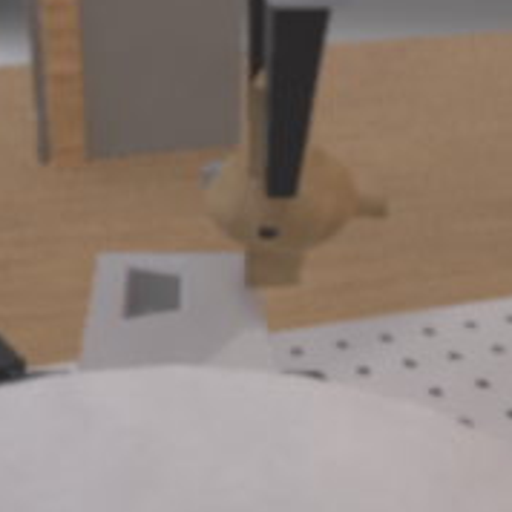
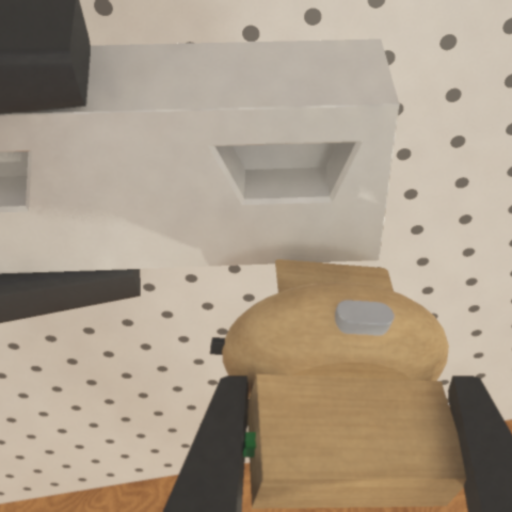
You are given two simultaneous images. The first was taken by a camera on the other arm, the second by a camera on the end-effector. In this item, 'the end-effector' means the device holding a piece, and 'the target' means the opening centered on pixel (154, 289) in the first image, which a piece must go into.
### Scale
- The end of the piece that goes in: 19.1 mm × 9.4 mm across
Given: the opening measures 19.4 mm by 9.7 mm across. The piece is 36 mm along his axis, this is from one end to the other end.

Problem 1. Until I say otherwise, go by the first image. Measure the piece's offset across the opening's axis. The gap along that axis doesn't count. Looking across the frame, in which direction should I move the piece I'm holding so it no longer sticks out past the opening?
To the left.

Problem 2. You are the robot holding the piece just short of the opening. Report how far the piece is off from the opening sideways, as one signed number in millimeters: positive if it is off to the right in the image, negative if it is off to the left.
+22 mm

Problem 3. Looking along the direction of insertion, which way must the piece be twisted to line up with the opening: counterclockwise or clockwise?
counterclockwise

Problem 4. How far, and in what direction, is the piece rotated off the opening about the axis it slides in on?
12.8 degrees clockwise

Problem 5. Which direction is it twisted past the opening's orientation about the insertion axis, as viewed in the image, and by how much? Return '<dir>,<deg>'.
clockwise,12.8

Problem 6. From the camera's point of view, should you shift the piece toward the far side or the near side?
The near side

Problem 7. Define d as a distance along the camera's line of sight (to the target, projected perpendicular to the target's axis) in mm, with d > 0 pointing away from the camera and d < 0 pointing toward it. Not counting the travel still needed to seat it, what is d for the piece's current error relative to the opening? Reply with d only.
7

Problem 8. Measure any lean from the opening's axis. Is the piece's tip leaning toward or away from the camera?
It's leaning toward the camera.

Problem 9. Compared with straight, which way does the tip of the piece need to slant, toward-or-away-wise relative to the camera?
Away from the camera

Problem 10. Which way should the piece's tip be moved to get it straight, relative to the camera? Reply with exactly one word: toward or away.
away
